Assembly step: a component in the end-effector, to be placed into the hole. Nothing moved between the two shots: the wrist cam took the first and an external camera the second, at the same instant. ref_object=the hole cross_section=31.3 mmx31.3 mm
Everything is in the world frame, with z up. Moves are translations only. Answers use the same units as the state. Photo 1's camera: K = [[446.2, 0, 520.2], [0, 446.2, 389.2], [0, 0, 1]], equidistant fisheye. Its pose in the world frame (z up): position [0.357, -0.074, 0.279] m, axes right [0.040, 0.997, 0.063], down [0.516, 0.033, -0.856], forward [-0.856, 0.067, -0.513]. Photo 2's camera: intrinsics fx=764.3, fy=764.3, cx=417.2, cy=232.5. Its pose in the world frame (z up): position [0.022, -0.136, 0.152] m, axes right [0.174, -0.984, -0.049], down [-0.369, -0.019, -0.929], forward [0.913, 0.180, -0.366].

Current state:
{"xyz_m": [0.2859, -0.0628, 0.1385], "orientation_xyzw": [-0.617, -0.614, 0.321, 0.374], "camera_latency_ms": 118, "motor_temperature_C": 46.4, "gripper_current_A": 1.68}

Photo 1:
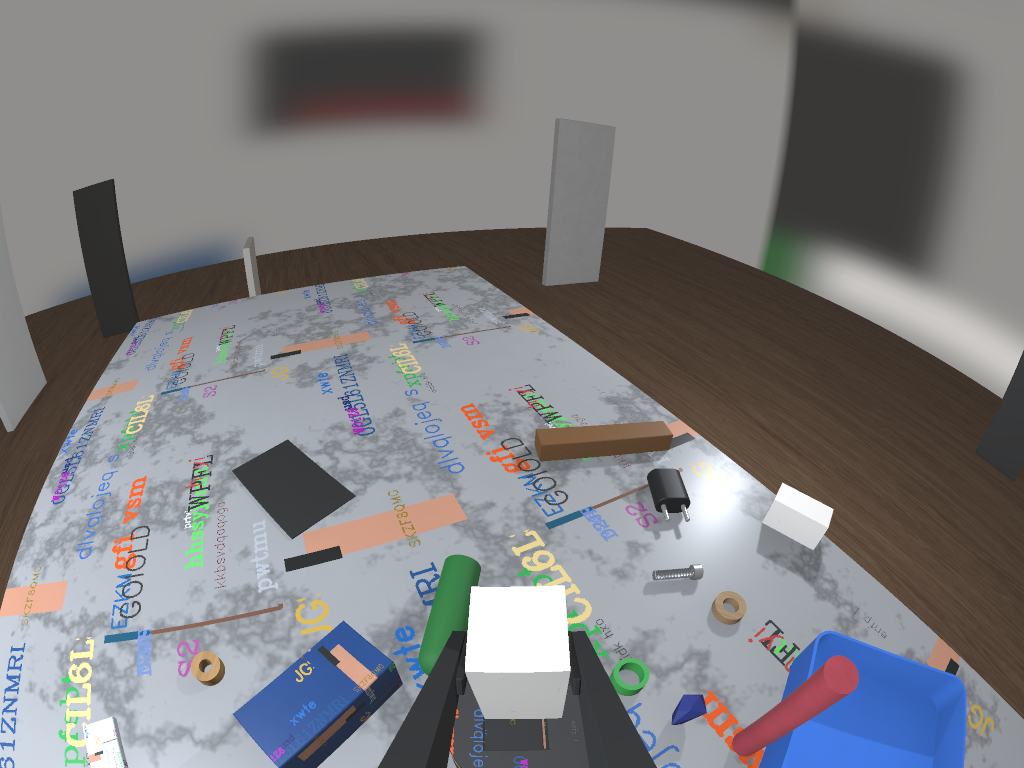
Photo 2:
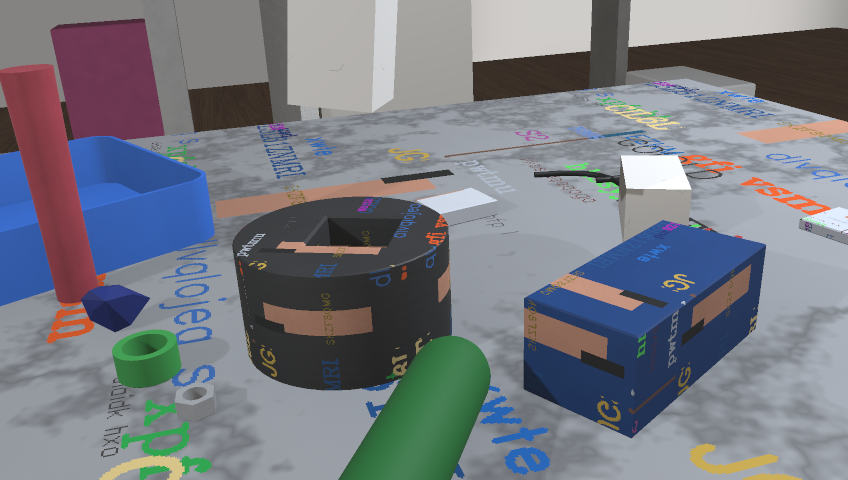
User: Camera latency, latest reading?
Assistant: 118 ms
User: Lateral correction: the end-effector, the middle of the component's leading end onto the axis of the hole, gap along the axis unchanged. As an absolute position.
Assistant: [0.2873, -0.0629, 0.1385]
